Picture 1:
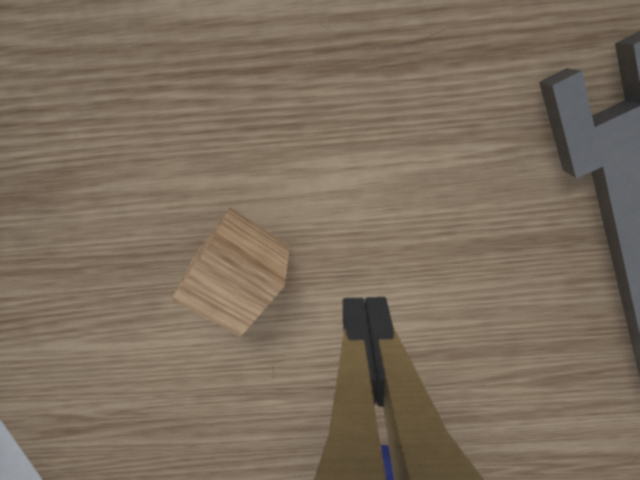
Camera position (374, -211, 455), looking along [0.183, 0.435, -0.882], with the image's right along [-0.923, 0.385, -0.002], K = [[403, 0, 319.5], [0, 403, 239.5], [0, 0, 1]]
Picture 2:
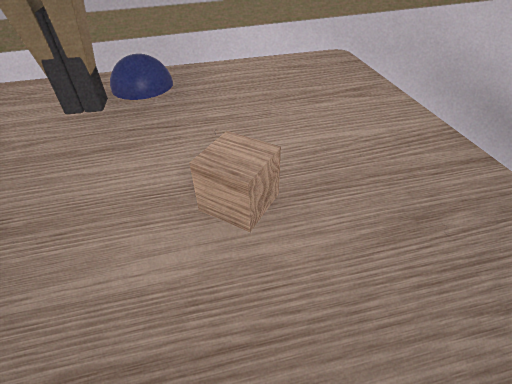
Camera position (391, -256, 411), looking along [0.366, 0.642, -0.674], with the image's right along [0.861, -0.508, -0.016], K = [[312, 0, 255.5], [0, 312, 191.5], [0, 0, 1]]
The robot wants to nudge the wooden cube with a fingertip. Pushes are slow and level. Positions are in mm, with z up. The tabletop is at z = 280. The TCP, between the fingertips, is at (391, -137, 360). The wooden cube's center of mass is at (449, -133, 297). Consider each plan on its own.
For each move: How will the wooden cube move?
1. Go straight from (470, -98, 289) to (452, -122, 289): It slides, and turns counterclockwise by about 20° (seen from above).
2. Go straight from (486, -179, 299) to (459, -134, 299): It slides, and turns counterclockwise by about 30° (seen from above).
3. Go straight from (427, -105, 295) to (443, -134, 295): It slides, and turns counterclockwise by about 25° (seen from above).
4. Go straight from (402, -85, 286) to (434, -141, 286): It slides, and turns counterclockwise by about 45° (seen from above).
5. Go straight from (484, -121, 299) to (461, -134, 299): It slides, and turns clockwise by about 15° (seen from above).
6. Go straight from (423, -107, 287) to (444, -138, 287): It slides, and turns counterclockwise by about 40° (seen from above).
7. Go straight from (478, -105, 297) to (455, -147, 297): It slides, and turns clockwise by about 35° (seen from above).
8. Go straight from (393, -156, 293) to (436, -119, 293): It slides, and turns clockwise by about 40° (seen from above).
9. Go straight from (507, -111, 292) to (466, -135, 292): It slides, and turns clockwise by about 15° (seen from above).
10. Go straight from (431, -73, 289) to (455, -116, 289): It slides, and turns clockwise by about 25° (seen from above).
